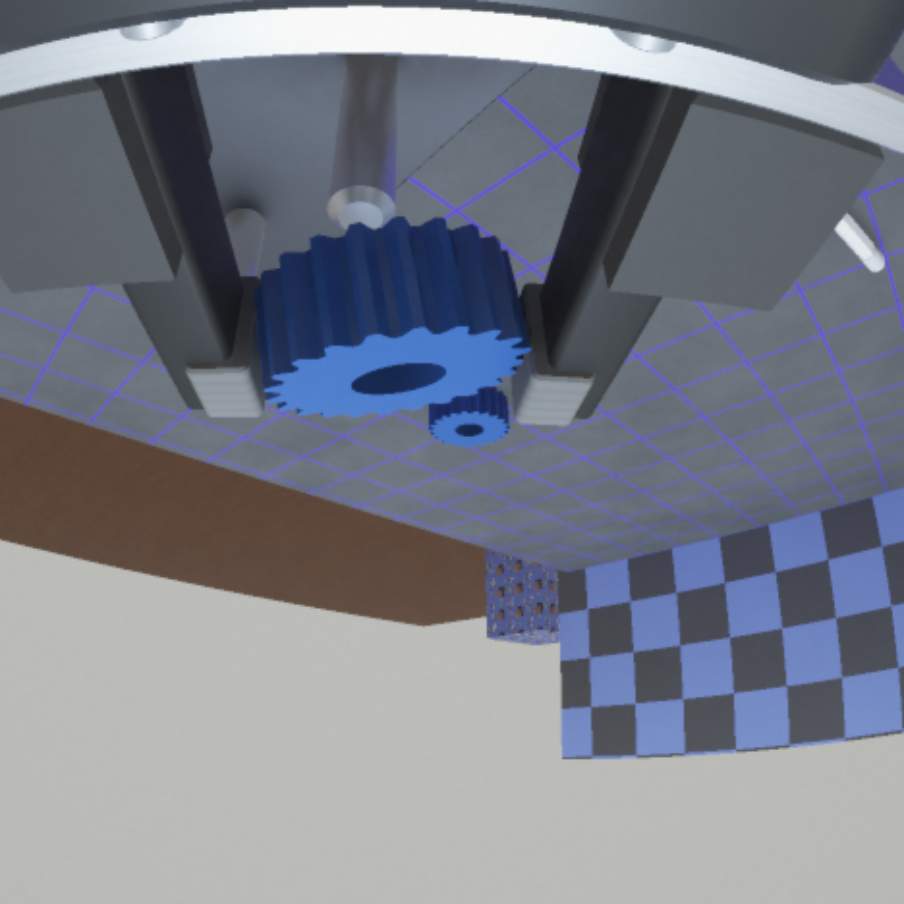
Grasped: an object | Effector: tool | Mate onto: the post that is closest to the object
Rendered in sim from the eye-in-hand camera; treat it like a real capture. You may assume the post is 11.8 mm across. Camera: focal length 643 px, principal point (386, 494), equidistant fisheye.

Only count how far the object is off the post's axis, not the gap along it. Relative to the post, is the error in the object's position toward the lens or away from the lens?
Toward the lens

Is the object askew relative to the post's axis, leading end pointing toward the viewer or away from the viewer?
Toward

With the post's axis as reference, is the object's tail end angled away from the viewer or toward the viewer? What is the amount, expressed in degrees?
13° away

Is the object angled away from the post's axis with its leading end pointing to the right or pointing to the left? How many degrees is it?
11° left

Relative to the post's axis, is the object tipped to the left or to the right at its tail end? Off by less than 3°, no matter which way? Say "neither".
Right

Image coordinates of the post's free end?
(360, 217)

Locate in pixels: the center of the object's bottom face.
(382, 284)

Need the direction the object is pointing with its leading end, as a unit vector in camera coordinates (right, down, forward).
[-0.15, -0.98, 0.12]

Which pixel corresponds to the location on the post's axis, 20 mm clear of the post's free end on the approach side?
(354, 308)

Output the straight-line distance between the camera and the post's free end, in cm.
11.4 cm

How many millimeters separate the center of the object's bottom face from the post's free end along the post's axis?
16.9 mm

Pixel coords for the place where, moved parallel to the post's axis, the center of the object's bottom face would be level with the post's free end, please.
(385, 209)
